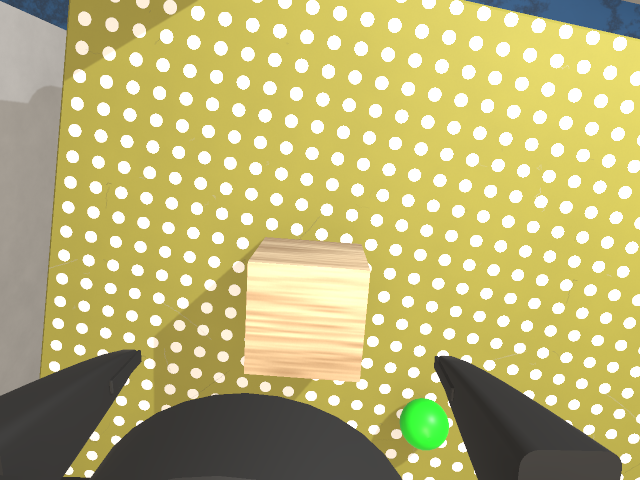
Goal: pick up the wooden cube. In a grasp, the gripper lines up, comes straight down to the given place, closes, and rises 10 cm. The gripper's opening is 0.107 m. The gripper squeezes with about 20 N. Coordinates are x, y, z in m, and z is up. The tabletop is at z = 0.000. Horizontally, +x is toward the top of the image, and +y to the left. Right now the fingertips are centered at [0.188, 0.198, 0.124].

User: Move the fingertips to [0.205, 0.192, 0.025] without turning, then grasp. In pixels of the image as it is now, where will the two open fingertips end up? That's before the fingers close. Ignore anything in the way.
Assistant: [219, 249] and [404, 253]

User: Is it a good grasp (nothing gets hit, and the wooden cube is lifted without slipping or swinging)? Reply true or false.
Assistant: true

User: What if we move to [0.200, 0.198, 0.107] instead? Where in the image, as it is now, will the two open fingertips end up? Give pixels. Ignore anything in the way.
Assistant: [156, 309] and [425, 314]

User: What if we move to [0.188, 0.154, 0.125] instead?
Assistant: [258, 358] and [555, 364]
